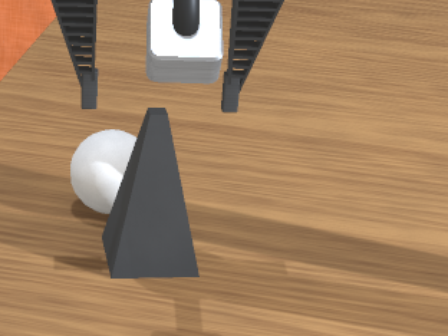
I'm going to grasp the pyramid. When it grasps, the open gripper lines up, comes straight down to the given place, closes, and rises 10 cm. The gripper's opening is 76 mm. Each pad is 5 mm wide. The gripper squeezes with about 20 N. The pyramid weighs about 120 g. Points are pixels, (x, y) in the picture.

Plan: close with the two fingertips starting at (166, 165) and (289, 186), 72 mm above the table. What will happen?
A finger hits the pyramid on the way in.
